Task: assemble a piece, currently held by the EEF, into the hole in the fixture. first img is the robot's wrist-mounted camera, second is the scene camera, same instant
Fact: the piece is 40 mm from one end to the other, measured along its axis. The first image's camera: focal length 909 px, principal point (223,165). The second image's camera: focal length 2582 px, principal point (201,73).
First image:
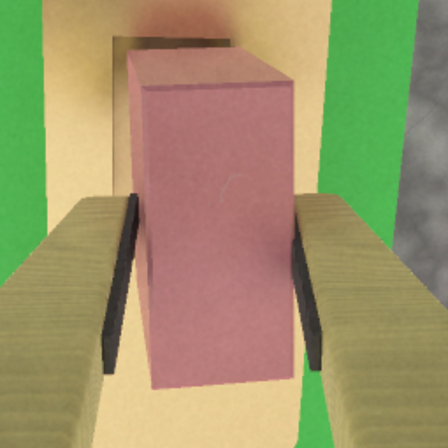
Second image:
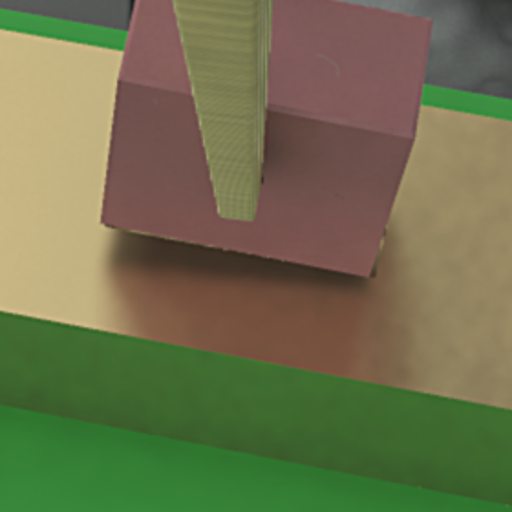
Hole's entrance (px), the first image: (169,152)
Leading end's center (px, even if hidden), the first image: (186,164)
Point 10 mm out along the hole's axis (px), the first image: (171,173)
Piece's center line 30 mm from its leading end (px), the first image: (211,217)
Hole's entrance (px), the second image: (252,195)
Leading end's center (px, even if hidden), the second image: (244,196)
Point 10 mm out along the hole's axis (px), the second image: (253,156)
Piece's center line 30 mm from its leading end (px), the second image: (269,86)
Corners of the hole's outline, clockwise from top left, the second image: (135,117), (399,165), (375,277), (104,226)
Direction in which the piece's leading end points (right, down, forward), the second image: [-0.09, 0.50, 0.86]
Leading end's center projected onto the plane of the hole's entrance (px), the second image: (244,211)
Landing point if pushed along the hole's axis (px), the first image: (185,156)
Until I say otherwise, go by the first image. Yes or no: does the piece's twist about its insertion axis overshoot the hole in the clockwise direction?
No
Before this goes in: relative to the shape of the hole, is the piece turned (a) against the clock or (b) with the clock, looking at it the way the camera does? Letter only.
a
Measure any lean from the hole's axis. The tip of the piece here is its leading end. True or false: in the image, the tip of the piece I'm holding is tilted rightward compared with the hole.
False
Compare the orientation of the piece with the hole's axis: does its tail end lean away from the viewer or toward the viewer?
Toward
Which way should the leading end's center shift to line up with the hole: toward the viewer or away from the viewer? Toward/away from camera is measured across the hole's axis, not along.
Toward
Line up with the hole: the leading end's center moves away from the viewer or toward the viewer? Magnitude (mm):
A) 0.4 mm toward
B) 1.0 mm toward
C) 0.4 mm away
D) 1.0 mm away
B
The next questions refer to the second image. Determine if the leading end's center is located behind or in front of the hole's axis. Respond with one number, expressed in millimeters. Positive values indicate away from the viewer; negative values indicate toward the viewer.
-2.5
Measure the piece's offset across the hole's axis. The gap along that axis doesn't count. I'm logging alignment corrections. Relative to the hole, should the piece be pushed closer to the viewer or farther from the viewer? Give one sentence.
It should be pushed farther from the viewer.
